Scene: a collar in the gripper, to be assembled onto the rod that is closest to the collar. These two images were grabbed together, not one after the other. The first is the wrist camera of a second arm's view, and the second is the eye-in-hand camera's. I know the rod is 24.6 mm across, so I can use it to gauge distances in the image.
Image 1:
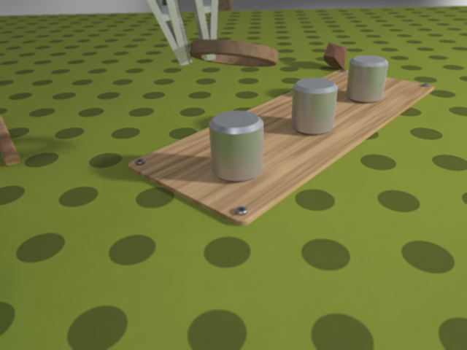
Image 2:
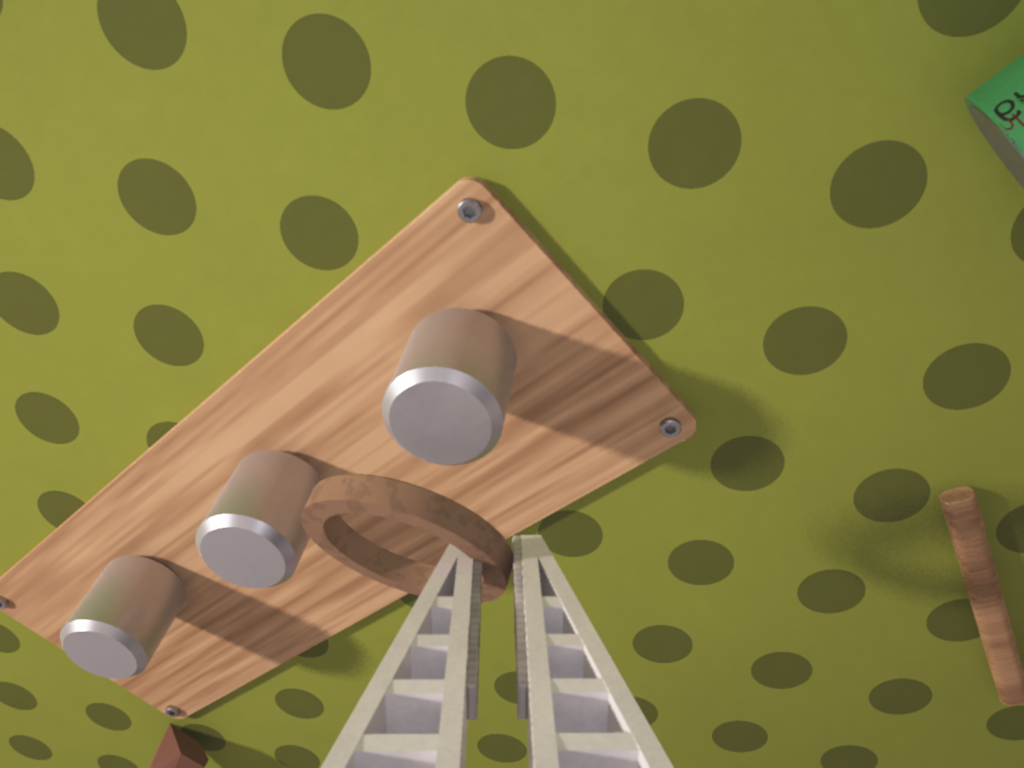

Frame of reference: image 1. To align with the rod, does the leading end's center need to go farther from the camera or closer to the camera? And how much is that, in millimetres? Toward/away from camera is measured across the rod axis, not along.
4.4 mm closer
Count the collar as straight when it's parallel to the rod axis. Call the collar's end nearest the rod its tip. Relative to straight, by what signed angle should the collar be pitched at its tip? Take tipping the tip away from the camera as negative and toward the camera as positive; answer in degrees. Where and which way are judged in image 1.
-21°
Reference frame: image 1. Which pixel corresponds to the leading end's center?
[233, 60]
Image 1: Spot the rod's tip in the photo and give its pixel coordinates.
[235, 118]
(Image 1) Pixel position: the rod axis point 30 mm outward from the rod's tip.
[234, 50]
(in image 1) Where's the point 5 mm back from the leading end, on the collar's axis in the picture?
[234, 48]
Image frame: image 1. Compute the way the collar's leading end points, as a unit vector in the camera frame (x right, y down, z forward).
[-0.10, 0.98, 0.16]
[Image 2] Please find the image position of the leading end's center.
[412, 530]
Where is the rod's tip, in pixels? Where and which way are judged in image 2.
[440, 424]
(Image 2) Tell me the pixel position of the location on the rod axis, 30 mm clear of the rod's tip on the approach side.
[404, 532]
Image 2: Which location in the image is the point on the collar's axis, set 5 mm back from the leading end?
[402, 555]
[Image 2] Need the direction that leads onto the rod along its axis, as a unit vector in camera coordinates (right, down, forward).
[0.12, -0.56, 0.82]
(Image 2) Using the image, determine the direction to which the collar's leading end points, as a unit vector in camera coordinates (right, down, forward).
[0.28, -0.79, 0.55]
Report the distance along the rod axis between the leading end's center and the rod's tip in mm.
24.9 mm
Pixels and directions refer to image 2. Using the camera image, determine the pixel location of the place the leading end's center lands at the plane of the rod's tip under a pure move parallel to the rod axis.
[440, 441]
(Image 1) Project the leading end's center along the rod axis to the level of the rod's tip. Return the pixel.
[235, 115]
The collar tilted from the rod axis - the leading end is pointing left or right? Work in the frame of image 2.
Right
